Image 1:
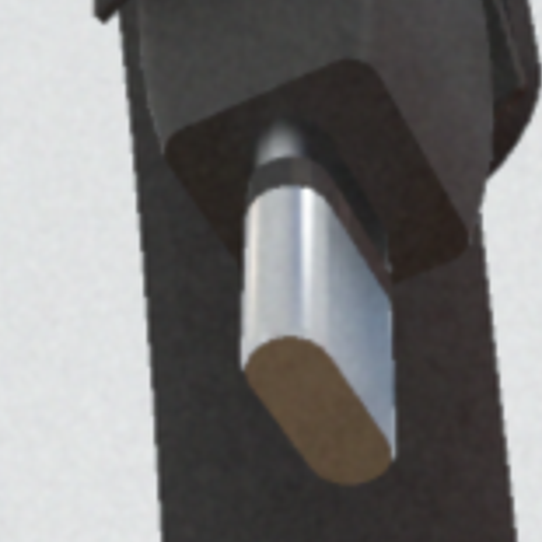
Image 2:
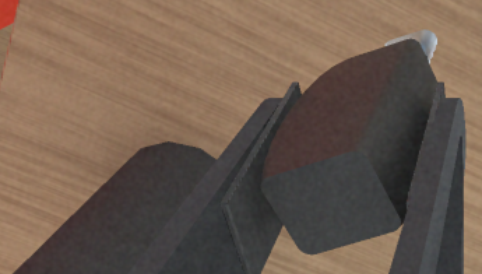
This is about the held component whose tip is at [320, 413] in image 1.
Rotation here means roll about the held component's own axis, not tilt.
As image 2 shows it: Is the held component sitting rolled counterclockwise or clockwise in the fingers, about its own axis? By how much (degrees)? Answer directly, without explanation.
Counterclockwise, 19°

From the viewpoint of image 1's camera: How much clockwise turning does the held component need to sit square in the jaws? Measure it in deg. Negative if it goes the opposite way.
-19

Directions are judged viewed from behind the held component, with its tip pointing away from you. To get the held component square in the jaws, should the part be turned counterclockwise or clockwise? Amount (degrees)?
Clockwise, 19°
